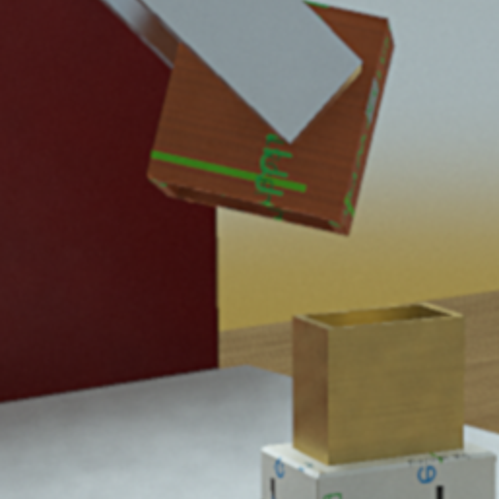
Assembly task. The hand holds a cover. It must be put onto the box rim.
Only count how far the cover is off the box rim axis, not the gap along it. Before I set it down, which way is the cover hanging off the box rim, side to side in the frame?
Left
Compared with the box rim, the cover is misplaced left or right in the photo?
Left
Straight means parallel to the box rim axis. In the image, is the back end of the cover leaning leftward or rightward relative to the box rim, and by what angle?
Rightward, 14°
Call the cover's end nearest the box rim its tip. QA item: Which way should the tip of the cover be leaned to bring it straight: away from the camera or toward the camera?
The tip should be leaned 15° away from the camera.
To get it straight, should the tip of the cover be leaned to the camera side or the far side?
Lean it 15° to the far side.
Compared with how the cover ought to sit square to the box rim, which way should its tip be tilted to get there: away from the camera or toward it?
Away from the camera
